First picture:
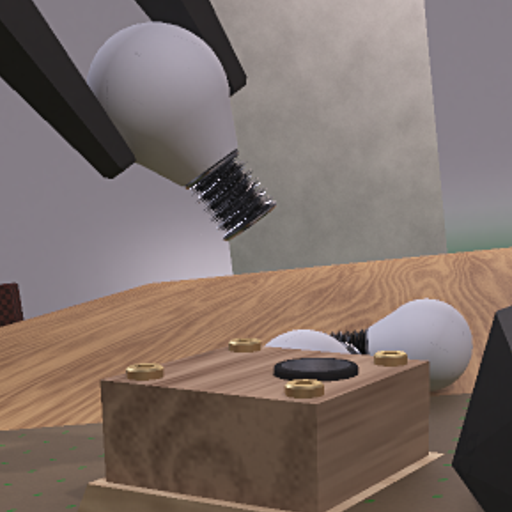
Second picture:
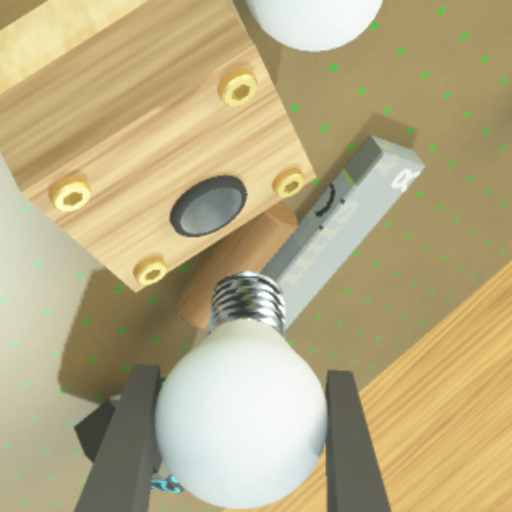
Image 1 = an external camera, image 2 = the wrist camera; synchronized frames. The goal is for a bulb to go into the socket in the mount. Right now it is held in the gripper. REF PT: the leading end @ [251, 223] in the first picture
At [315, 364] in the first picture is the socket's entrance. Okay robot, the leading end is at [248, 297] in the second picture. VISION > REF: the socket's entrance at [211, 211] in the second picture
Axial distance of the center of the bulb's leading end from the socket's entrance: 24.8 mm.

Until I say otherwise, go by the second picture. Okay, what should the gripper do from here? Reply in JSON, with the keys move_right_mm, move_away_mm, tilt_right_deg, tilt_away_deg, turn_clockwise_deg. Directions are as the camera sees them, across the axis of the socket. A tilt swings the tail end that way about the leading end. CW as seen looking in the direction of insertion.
{"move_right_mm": 2.3, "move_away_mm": 11.8, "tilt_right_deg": 21, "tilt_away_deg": 29, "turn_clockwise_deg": 0}
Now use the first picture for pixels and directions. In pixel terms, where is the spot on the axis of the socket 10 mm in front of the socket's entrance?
[315, 309]
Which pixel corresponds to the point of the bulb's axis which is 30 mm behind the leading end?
[146, 78]
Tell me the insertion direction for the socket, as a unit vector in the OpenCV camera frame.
[0.00, 0.97, 0.23]
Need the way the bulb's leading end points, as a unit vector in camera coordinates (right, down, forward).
[0.56, 0.78, 0.27]
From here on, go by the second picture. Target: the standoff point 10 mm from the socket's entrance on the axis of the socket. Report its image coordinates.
[236, 252]
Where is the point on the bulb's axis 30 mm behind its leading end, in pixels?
[241, 439]
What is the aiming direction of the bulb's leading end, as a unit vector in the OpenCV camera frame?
[-0.04, -0.67, 0.74]
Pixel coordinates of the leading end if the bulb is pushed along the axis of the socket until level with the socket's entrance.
[181, 185]
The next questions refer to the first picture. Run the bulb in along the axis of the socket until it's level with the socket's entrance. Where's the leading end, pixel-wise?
[255, 360]
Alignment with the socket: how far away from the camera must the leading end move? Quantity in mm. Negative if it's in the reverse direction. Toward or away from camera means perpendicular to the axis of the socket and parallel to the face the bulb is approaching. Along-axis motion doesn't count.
-5.1
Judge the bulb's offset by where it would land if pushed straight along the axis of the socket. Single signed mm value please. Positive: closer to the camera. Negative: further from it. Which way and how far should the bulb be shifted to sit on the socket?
5.1
